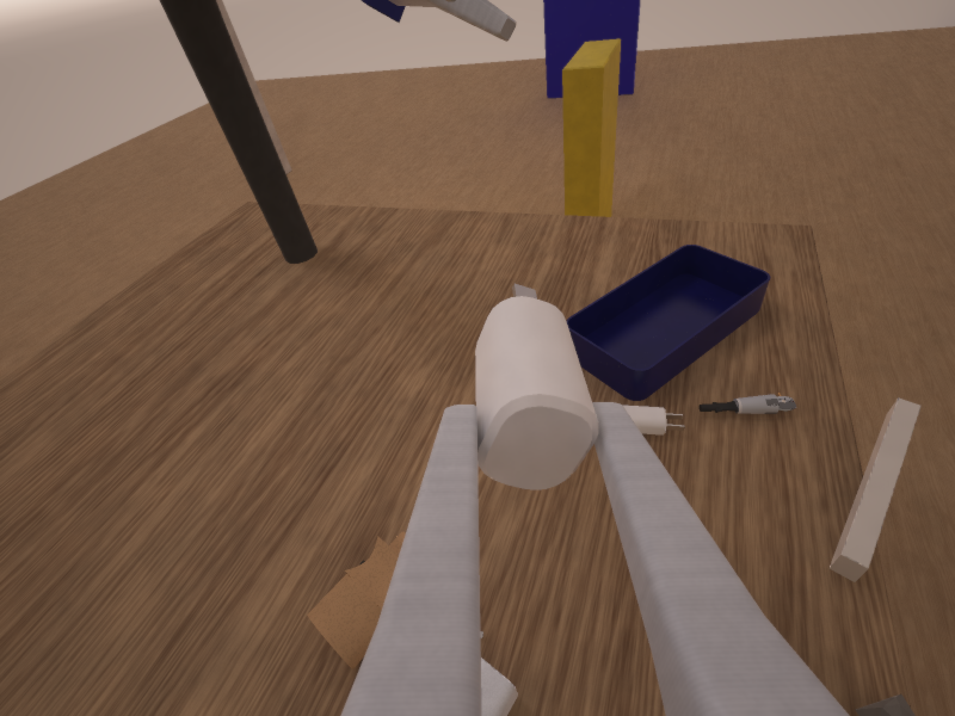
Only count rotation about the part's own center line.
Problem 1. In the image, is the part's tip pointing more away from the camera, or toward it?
away
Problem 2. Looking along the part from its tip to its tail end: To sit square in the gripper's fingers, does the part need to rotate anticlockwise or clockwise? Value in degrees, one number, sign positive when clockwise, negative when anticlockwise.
20
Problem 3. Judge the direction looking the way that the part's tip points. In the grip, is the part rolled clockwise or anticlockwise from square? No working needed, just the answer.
clockwise
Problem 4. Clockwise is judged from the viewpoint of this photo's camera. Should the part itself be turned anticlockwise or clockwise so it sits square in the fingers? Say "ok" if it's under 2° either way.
anticlockwise
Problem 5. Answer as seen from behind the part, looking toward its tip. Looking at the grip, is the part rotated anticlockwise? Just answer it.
no
